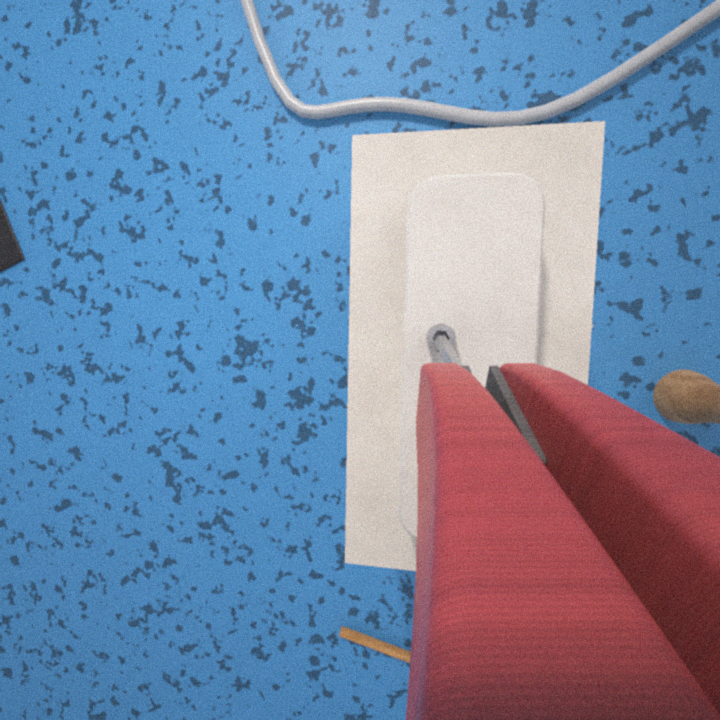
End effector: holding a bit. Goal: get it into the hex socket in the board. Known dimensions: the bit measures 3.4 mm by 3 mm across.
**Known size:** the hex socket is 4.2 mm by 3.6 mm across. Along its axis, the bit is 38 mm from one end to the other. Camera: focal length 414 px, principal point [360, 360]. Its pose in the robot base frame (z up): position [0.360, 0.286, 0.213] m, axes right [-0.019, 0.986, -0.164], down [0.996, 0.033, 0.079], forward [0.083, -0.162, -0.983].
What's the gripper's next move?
Swing the bit's back end 9.0° to the left and 17.5° toward the top of the picture, pivoting on its tip. Shift the bit 0.7 mm toward the top of the picture. Then guide it straight in.
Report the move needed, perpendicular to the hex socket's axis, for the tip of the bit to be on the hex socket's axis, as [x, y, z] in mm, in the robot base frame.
[-0.7, 0.0, 0.0]
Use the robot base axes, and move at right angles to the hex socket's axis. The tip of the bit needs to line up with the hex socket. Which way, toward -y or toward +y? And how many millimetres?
0.0 mm
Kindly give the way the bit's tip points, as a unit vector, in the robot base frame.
[-0.30, -0.16, -0.94]
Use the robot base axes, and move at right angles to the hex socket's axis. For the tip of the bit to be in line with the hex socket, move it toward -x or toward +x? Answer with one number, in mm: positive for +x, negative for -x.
-0.7
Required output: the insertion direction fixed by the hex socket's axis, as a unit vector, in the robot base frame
[0.00, 0.00, -1.00]
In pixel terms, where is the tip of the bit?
[441, 341]
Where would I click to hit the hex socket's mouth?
[440, 338]
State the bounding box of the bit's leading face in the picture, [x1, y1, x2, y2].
[434, 335, 447, 347]
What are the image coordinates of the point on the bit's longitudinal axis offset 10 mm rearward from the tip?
[449, 356]
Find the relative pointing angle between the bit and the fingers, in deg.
10.0
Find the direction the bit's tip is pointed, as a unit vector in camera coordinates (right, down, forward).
[0.00, -0.38, 0.93]
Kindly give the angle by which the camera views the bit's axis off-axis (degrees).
22.3
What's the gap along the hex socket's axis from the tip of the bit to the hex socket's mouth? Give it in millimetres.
Hard to tell when looking along the axis: roughly 0 to 9 mm. A side view would settle it.
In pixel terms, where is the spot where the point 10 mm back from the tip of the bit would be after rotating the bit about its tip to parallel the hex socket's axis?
[442, 342]
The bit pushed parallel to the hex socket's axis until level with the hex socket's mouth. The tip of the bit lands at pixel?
[441, 341]
